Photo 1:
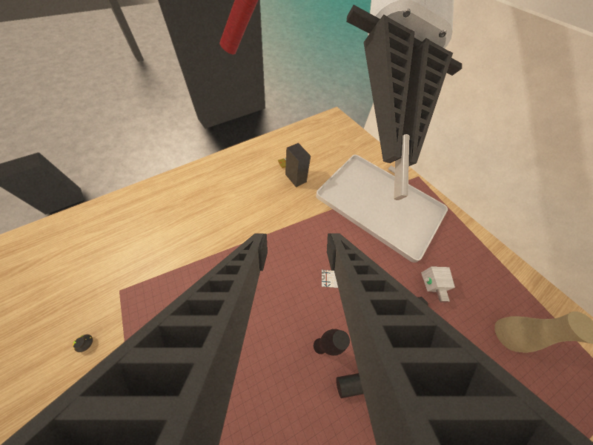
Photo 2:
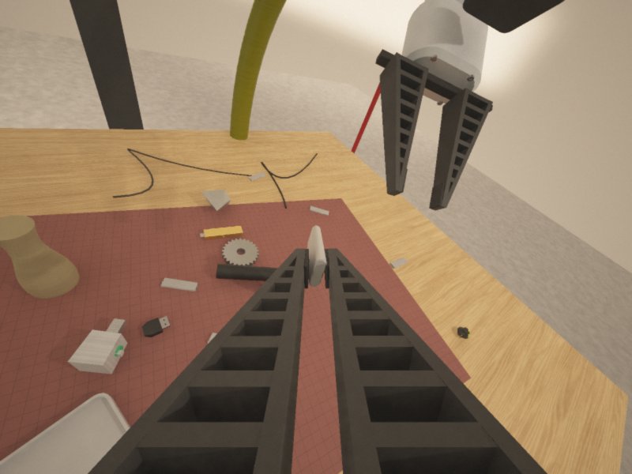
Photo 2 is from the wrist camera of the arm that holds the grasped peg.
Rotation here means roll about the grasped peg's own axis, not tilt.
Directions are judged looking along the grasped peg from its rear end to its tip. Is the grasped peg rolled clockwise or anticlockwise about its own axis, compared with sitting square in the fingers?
Clockwise

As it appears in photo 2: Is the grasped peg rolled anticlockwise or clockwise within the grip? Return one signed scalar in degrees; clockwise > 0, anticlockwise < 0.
17

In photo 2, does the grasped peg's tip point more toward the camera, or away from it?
Away
